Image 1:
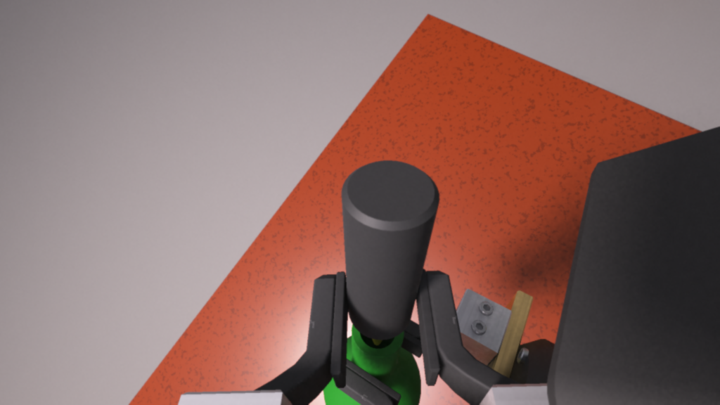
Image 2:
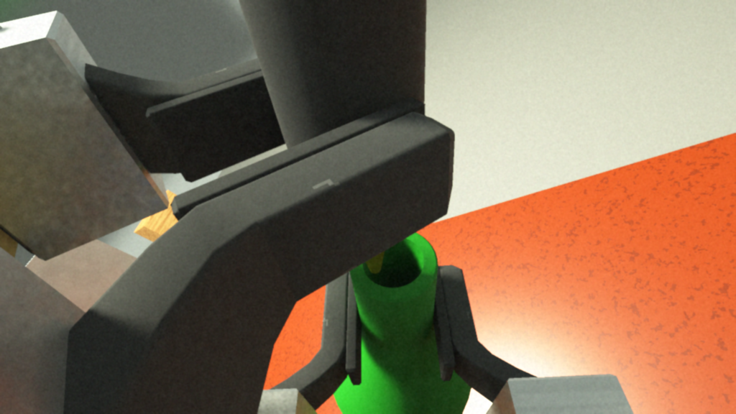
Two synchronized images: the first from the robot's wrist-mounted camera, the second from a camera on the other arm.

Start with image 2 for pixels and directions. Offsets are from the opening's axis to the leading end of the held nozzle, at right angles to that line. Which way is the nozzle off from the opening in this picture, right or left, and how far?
Left, 3.4 mm

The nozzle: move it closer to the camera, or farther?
Farther
